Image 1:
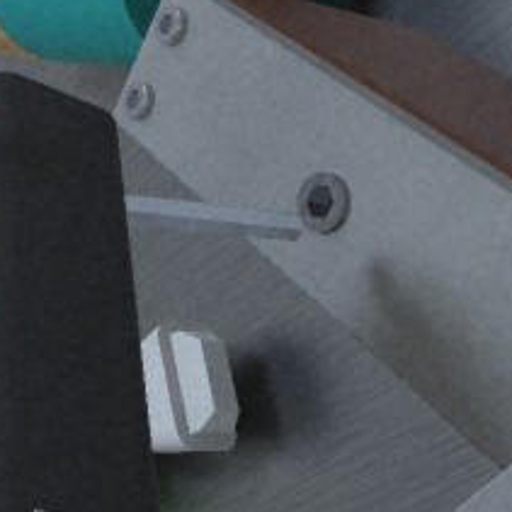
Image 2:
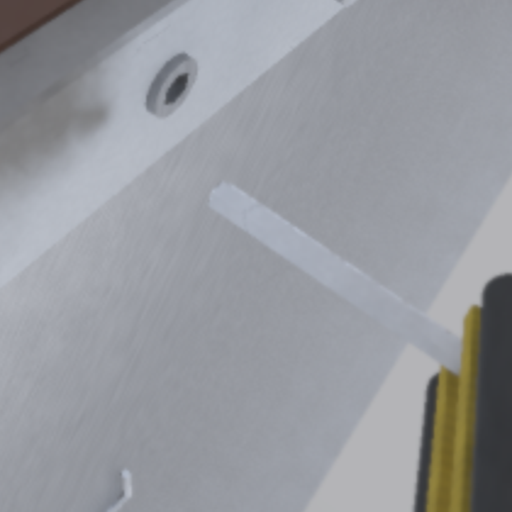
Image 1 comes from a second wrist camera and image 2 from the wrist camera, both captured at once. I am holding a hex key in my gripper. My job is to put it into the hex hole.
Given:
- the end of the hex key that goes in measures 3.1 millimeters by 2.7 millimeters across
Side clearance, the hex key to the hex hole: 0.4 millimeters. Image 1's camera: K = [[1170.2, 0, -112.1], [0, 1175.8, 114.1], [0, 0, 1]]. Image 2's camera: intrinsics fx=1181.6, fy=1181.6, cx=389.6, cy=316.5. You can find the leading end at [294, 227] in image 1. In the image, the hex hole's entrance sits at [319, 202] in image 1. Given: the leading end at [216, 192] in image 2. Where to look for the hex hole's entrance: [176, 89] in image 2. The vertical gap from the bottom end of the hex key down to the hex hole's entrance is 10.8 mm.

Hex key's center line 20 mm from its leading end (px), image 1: [140, 209]
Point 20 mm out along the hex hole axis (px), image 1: [182, 181]
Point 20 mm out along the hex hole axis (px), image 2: [341, 200]
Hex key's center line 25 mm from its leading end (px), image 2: [437, 342]
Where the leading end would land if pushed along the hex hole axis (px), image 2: [125, 130]
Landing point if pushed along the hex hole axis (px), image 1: [367, 236]
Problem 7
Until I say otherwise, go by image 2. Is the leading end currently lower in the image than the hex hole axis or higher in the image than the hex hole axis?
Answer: Lower
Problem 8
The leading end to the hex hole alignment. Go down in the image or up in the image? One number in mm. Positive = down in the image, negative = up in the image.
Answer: -6
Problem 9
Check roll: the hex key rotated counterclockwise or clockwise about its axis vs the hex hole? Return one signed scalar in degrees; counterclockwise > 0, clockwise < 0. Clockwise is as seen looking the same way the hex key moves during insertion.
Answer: -10
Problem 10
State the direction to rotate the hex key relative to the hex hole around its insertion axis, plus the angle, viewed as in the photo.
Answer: counterclockwise, 10°
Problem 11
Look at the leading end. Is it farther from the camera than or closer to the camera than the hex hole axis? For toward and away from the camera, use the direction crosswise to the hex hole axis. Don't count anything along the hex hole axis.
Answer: Closer
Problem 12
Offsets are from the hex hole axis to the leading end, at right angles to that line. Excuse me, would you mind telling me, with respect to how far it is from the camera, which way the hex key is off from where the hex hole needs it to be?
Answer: Too near the camera
